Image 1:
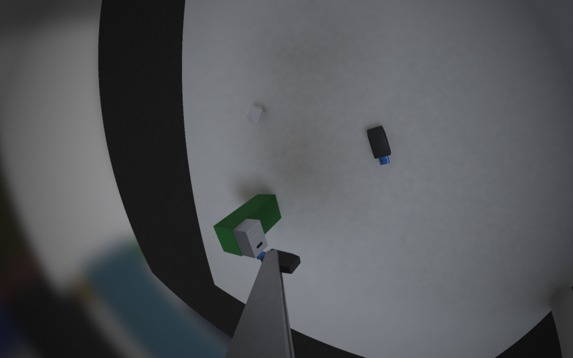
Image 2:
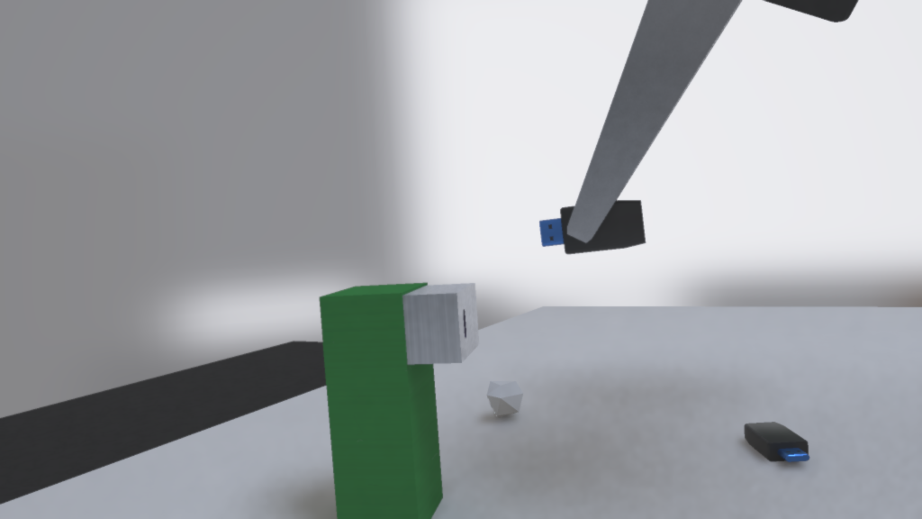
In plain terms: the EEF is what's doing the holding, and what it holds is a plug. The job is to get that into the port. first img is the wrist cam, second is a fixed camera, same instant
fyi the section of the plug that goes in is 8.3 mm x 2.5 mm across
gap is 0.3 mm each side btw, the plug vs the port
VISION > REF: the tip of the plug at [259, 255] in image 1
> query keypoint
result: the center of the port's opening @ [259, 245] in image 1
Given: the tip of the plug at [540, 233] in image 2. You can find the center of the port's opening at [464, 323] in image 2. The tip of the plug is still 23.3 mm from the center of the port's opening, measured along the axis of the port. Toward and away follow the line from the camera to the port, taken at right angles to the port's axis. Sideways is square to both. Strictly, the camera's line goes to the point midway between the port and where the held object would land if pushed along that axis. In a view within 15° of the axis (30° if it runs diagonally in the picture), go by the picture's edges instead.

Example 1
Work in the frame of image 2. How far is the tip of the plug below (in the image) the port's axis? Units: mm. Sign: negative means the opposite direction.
-26.3
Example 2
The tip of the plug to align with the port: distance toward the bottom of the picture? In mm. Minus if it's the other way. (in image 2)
26.3
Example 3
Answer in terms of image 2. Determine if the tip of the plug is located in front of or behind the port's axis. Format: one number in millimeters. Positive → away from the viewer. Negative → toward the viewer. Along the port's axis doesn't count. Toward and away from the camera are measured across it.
10.6
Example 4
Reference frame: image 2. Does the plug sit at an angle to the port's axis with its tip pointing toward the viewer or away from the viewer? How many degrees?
Away, 2°
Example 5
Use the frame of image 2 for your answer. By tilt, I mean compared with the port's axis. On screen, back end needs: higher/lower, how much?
Lower, 3°
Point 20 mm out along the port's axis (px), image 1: [277, 248]
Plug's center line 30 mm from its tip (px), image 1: [294, 264]
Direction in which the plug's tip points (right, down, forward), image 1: [-0.83, -0.02, 0.56]
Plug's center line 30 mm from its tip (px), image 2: [640, 221]
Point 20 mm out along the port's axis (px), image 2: [531, 321]
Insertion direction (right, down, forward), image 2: [-0.98, 0.06, 0.21]
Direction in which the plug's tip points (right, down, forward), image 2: [-0.96, 0.11, 0.24]
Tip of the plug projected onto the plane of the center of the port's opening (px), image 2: [467, 238]
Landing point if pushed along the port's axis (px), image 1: [237, 249]
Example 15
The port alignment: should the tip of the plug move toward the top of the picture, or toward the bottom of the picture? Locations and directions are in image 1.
Up
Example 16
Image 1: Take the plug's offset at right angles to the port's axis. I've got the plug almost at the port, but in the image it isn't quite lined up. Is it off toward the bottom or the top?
bottom
